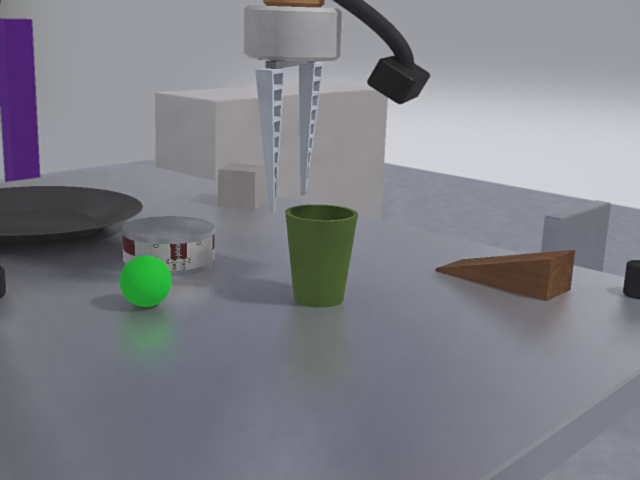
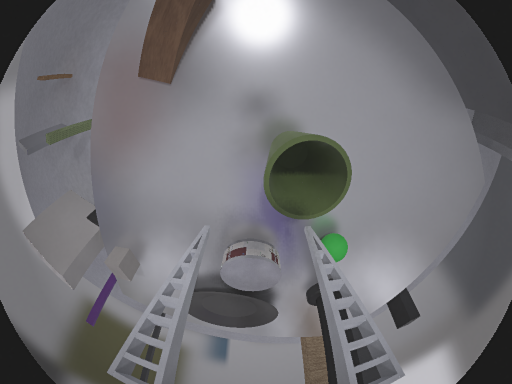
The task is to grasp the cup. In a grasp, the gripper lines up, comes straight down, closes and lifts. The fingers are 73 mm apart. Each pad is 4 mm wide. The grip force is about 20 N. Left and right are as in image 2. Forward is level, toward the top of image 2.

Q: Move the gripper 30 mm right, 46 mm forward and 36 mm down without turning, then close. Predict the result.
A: It's held firmly, and lifts cleanly.

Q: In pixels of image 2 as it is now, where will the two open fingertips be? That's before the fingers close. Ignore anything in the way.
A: [250, 155] and [334, 158]

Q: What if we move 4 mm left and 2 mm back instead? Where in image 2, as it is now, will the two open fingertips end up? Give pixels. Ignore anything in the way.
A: [205, 229] and [298, 230]

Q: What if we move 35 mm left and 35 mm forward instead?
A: [159, 187] and [259, 187]

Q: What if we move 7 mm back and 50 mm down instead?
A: [222, 201] and [293, 201]

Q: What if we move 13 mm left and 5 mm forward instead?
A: [193, 222] and [288, 224]

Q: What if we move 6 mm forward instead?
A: [209, 221] and [305, 221]

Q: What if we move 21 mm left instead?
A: [185, 226] and [277, 228]

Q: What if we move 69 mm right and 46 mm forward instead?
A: [309, 172] and [392, 176]
